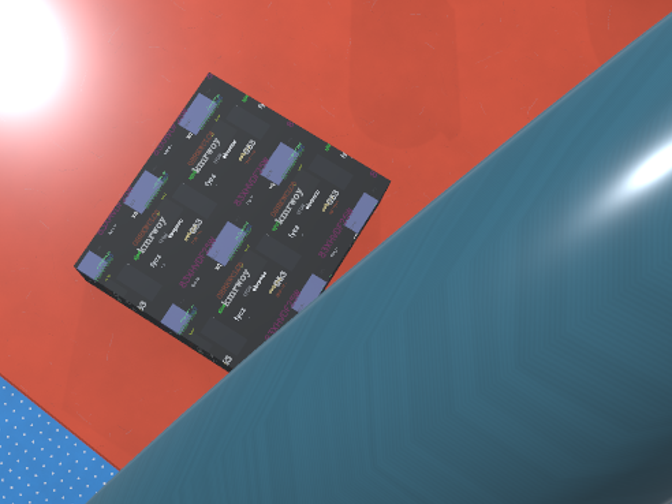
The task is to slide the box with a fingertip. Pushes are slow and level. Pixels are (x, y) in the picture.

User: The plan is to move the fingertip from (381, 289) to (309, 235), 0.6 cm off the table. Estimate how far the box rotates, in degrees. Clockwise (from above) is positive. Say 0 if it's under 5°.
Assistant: -11
